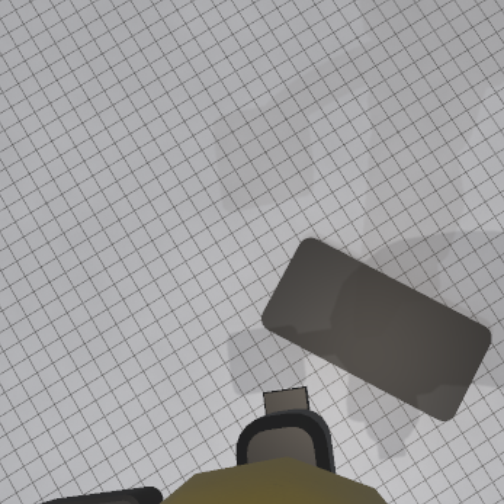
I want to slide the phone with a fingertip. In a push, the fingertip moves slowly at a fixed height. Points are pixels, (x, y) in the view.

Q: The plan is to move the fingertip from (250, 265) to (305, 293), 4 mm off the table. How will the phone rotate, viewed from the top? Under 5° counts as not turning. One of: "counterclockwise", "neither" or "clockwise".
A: neither
